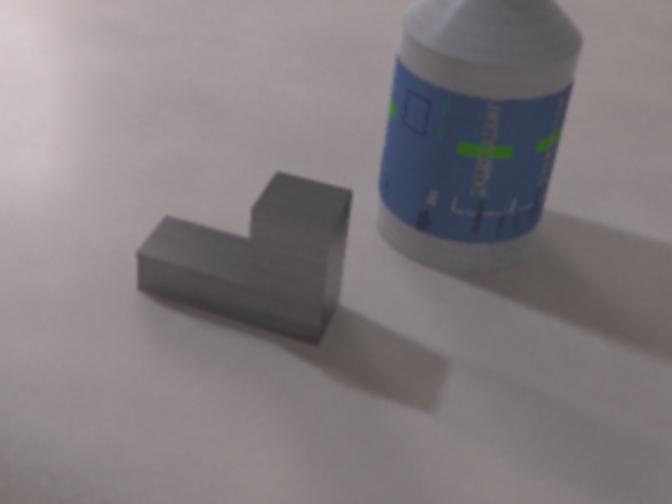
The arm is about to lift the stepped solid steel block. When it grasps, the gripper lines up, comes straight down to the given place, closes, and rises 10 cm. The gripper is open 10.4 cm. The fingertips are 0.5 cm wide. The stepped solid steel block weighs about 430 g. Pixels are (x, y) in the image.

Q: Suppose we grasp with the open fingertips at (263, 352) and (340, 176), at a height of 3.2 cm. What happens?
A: It's held firmly, and lifts cleanly.
